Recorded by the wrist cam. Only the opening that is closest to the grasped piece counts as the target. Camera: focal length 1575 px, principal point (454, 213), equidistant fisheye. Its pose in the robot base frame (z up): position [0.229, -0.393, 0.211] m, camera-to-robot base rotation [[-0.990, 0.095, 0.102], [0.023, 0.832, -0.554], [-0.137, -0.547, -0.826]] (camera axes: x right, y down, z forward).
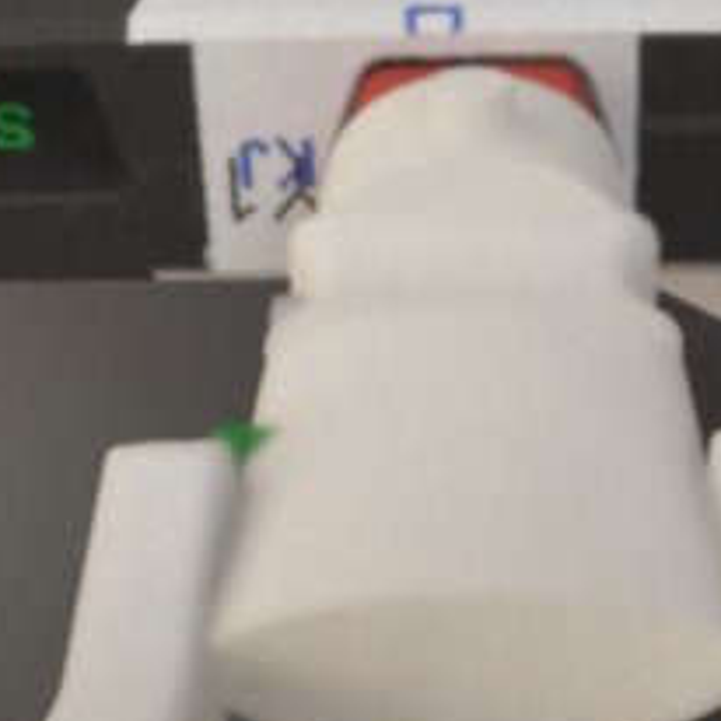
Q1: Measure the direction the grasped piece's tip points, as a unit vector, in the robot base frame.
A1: [0.04, -0.85, -0.52]
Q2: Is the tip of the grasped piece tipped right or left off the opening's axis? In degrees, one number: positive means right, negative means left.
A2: 0
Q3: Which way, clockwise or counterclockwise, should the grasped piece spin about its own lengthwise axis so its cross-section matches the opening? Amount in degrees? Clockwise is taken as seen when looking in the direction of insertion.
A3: 0°
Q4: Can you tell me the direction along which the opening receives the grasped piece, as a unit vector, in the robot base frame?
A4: [0.04, -0.85, -0.52]
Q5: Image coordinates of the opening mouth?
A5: (473, 126)
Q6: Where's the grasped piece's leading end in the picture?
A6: (473, 126)
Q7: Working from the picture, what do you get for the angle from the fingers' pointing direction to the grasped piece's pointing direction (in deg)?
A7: 14°
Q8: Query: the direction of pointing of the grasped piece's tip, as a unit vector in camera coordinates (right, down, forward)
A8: [0.01, -0.42, 0.91]
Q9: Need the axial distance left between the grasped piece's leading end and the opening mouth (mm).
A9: 0 mm
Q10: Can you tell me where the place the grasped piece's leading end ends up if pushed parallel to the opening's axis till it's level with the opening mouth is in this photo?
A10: (473, 125)
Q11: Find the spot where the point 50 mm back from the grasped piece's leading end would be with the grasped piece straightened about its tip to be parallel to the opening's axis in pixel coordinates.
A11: (474, 421)
